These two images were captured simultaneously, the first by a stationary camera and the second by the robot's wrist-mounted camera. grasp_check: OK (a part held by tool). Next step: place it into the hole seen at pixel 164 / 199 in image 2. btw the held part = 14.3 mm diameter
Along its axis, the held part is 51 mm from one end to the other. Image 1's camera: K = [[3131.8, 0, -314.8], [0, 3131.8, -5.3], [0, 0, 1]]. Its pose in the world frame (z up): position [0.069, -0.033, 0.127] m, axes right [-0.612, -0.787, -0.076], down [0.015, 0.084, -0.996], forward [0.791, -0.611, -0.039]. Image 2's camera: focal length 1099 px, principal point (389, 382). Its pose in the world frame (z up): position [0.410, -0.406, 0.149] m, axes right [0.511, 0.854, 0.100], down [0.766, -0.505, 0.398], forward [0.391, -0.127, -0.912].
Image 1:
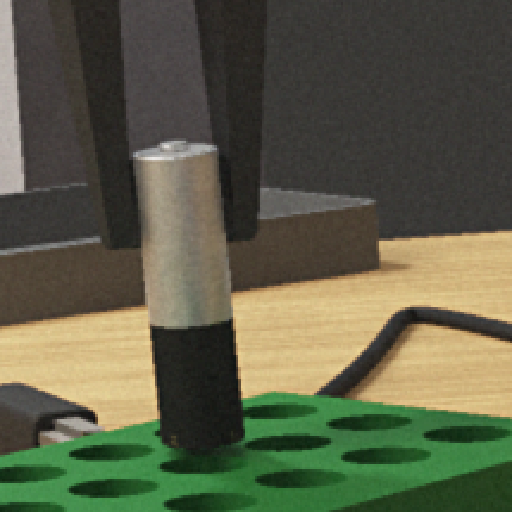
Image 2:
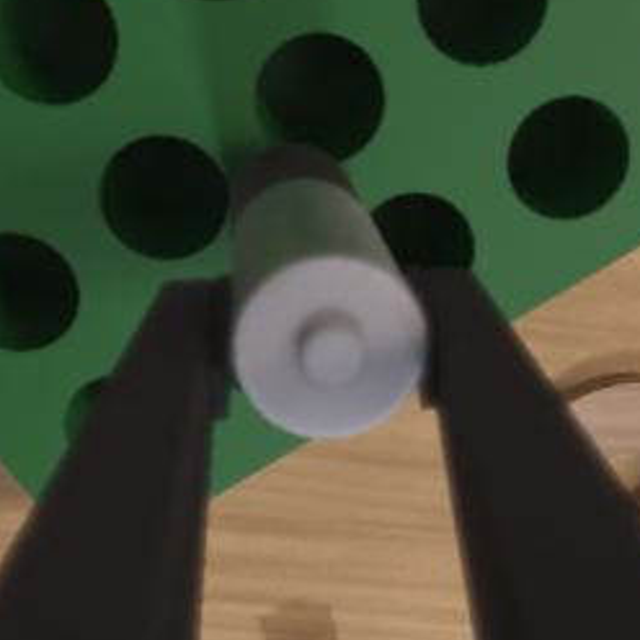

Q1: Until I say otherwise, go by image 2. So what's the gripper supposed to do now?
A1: Tilt the part's rear end 2° left, pivoting on its tip. Shift the part 15 mm left and 1 mm up in the image. Then slide it straight in.

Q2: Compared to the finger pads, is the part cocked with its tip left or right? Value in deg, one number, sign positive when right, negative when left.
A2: -4

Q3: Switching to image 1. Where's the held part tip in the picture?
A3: (203, 440)

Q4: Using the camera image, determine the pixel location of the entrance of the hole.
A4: (288, 443)

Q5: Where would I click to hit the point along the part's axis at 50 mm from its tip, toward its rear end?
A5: (174, 150)

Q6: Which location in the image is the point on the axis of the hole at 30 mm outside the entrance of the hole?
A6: (276, 268)

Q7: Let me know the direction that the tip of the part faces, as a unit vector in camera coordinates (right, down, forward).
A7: [0.11, 0.99, 0.08]

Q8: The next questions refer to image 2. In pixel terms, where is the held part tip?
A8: (292, 205)

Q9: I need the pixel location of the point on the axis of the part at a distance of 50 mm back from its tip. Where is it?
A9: (331, 352)

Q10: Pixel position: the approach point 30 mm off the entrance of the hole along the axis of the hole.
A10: (135, 280)

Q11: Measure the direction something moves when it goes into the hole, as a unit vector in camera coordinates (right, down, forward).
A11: [-0.10, -0.40, 0.91]

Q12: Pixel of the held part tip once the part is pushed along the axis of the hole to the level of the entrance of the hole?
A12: (292, 201)

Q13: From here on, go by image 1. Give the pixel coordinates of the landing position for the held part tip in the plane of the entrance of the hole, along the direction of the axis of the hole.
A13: (203, 450)
